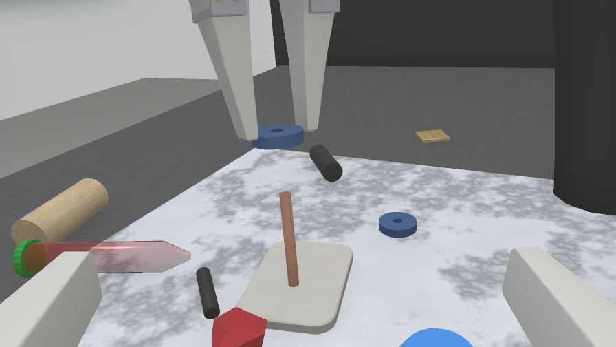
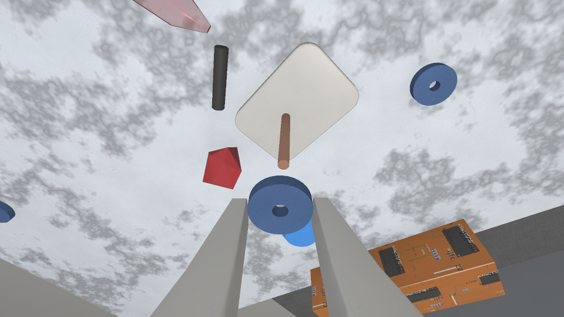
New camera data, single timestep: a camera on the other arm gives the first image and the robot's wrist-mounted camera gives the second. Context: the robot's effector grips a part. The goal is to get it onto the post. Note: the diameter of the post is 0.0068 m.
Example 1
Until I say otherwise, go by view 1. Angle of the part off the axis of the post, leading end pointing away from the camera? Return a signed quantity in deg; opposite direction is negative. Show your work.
If it were straight, the part would be seen about 71° from end-on
It's seen about 75° from end-on
Its tail end leans 75 - 71 = 4° further from the camera, so its leading end points nearer to the camera
Final answer: -4
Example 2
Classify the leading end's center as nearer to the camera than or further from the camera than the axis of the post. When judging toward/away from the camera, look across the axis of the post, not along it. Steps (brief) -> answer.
View 1: leading end at (278, 142), post at (285, 193)
View 2: leading end at (280, 201), post at (283, 164)
Let g be the gap along the axis, d the offset away from view 1's camera, and s the offset to the right in view 1
s ≈ -1.1 mm
In view 1 it looks 28.7 mm out along the axis: 0.91 g + 0.42 d = 28.7
In view 2 it looks 16.8 mm out along the axis: 0.58 g - 0.75 d + 0.31 s = 16.8
Solving: g = 31.0 mm, d = 1.1 mm
Final answer: Further
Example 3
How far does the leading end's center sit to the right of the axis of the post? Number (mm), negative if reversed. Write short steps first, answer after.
Leading end at (278, 142), post at (285, 193)
Gap along the axis ≈ 31.0 mm
Pushed straight on, it lands at (283, 193)
Its miss has a component of 1.9 px to the left
Scale that way ≈ 1.73 px/mm
Offset = 1.9 / 1.73 = 1.1 mm
Final answer: -1.1
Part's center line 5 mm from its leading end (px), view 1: (277, 133)
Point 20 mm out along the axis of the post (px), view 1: (281, 161)
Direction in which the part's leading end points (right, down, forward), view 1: [0.08, 0.94, 0.33]
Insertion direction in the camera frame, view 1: [0.07, 0.92, 0.39]
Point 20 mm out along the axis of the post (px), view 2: (282, 188)
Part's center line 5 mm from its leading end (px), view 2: (280, 208)
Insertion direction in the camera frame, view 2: [0.03, -0.56, 0.83]
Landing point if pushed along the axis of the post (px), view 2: (282, 162)
